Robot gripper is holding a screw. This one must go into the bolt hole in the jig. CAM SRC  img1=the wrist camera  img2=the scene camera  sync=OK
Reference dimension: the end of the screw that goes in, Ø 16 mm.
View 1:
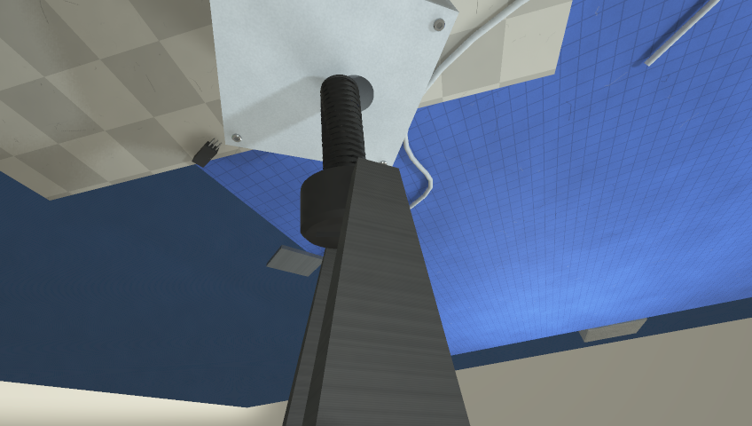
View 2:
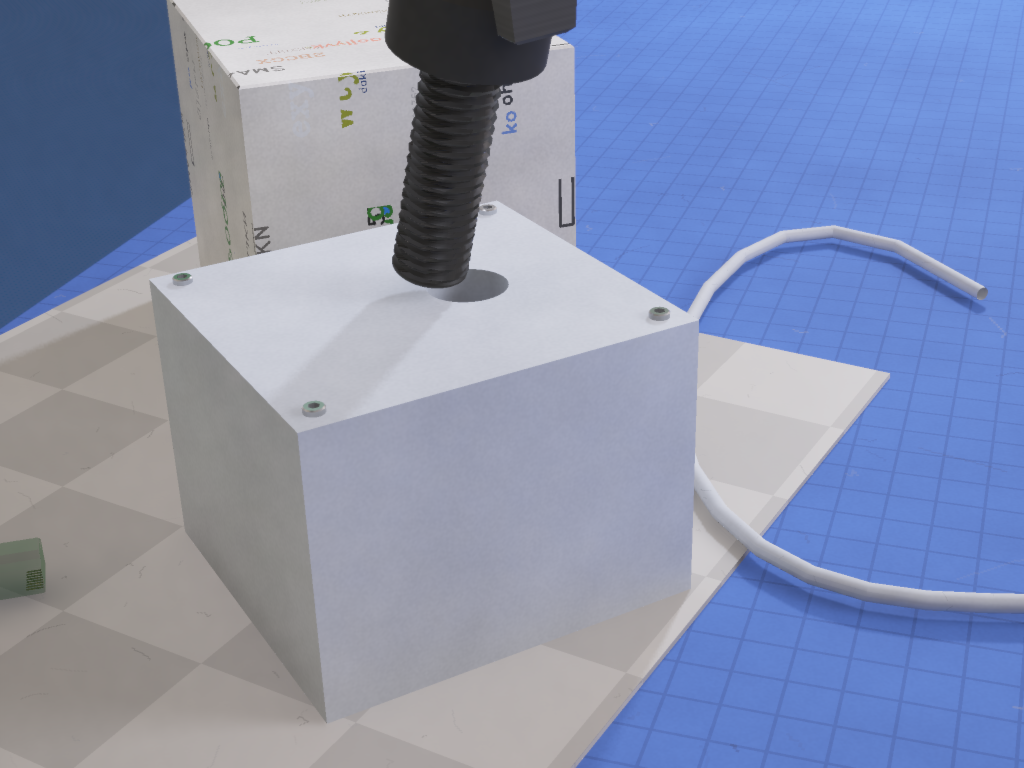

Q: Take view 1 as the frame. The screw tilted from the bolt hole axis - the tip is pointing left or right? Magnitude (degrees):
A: left, 2 deg

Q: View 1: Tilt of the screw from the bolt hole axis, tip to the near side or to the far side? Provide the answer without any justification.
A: near side

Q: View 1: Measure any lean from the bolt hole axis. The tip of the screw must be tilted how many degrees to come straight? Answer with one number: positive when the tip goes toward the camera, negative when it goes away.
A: -14°

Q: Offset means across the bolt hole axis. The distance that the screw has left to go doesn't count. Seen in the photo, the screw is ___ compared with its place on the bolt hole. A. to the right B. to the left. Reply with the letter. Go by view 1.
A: B

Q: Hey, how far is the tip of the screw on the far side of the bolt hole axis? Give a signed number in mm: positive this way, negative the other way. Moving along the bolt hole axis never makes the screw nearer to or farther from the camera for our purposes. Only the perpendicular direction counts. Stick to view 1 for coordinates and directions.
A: -4.4

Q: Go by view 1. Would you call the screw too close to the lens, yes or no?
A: Yes
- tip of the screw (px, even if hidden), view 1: [339, 89]
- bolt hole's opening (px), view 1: [354, 94]
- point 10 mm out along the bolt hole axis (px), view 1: [355, 107]
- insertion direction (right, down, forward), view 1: [-0.08, -0.76, 0.64]
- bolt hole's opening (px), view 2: [467, 285]
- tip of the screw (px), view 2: [429, 268]
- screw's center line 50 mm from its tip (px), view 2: [467, 40]
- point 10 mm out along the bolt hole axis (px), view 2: [465, 239]
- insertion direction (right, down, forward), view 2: [0.03, 0.89, 0.46]
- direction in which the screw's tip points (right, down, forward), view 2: [-0.17, 0.80, 0.58]
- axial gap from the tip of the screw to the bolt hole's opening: 4.3 mm
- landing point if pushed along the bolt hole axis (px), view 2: [430, 288]
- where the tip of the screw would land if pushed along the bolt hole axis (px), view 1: [339, 84]
